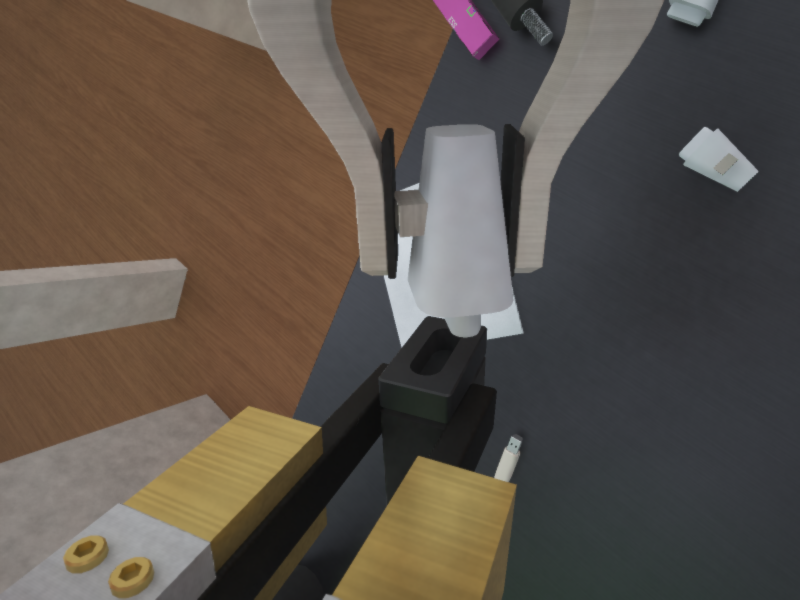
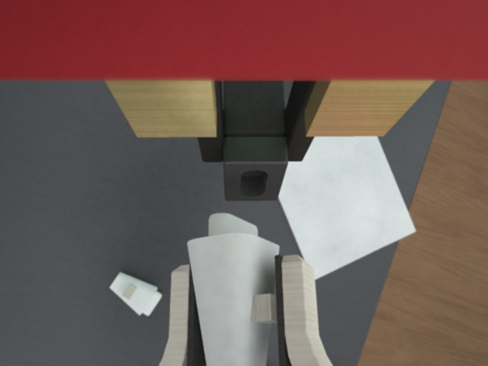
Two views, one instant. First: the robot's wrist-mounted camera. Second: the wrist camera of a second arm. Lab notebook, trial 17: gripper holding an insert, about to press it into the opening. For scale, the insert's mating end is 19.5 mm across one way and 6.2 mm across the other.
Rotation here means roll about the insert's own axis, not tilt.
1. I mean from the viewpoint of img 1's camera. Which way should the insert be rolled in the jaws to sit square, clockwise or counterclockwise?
clockwise
